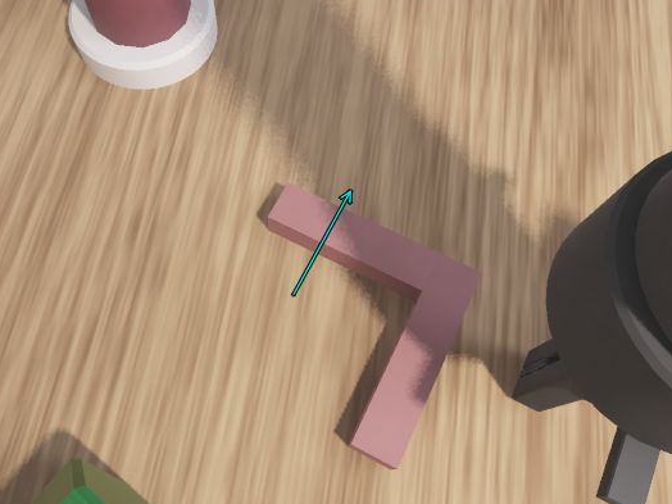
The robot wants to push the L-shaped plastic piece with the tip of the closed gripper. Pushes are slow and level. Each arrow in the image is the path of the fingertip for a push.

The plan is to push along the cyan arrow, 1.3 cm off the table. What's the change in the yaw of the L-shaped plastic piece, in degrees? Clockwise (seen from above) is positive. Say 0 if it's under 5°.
35
